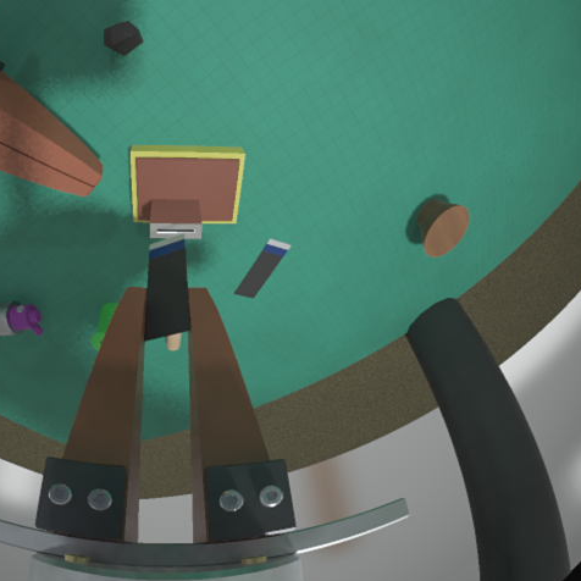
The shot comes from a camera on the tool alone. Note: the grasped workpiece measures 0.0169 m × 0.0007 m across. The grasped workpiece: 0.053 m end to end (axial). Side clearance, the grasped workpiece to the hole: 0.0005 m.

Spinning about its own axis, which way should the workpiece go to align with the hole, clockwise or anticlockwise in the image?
It should go clockwise.

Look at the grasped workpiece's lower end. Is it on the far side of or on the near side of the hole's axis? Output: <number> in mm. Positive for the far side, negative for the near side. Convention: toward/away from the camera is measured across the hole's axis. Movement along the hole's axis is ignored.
-4

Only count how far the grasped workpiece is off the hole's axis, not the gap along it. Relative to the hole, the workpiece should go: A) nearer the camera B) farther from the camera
B

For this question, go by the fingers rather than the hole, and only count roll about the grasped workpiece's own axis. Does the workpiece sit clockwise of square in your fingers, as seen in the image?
No

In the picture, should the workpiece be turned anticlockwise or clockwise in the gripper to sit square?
clockwise

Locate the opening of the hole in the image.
[175, 231]

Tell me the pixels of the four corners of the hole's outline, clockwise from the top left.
[157, 229], [194, 230], [194, 232], [157, 232]

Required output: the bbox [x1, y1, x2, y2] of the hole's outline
[157, 229, 194, 232]

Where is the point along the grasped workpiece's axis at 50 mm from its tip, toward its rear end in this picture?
[166, 329]

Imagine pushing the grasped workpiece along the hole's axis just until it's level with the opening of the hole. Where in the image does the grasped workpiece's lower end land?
[167, 224]
